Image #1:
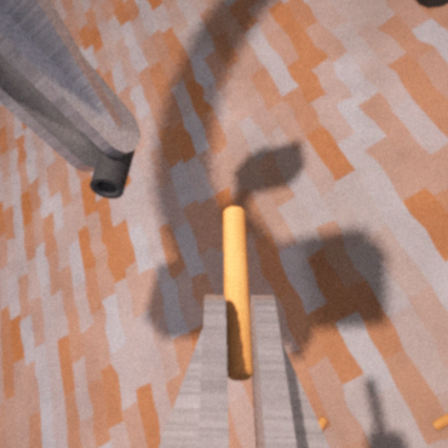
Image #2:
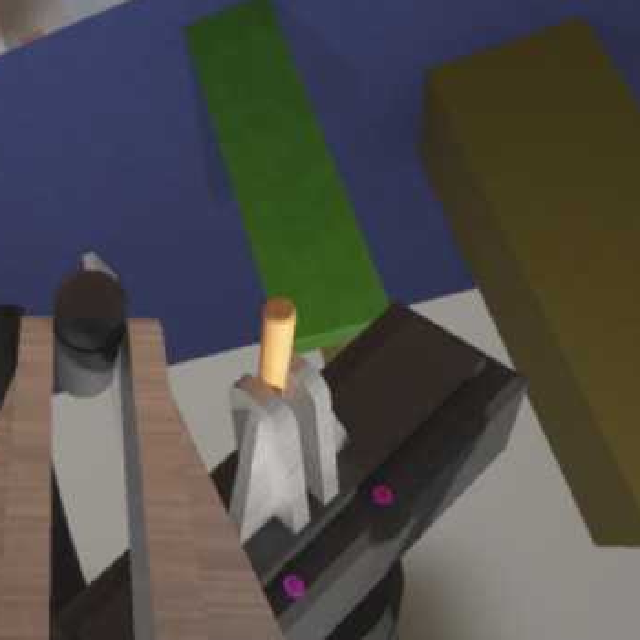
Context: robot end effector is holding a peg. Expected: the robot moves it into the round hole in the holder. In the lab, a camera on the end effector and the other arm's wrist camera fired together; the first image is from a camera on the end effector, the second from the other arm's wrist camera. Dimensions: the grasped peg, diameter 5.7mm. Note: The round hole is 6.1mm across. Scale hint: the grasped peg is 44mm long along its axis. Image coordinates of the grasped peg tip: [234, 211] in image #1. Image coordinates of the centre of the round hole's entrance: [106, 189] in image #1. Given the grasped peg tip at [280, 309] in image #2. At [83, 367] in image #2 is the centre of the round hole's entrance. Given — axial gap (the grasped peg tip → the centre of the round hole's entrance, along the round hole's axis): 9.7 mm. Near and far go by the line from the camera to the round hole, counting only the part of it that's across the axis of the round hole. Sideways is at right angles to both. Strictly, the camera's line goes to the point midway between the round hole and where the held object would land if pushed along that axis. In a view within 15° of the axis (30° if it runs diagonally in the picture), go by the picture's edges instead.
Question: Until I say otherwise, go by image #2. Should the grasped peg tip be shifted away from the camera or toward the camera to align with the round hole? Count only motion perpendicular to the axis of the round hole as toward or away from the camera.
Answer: toward
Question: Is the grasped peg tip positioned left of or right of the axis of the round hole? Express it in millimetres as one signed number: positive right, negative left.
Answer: 27.5
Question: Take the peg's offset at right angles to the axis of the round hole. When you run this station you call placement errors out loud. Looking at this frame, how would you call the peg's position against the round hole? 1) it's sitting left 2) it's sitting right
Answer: 2
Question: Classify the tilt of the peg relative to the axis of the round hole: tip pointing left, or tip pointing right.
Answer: left
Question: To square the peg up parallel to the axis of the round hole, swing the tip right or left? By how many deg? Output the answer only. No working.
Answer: right, 11°
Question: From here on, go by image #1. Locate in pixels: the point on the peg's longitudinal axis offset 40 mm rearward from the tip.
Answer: [238, 357]
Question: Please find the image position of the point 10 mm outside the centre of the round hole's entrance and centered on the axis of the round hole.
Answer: [98, 217]
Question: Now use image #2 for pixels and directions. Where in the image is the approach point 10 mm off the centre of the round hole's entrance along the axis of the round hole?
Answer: [80, 391]
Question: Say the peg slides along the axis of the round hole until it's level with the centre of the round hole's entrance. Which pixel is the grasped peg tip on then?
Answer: [295, 283]
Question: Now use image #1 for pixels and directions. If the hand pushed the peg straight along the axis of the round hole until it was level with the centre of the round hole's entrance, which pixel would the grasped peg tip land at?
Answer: [238, 181]
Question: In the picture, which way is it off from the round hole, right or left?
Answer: right
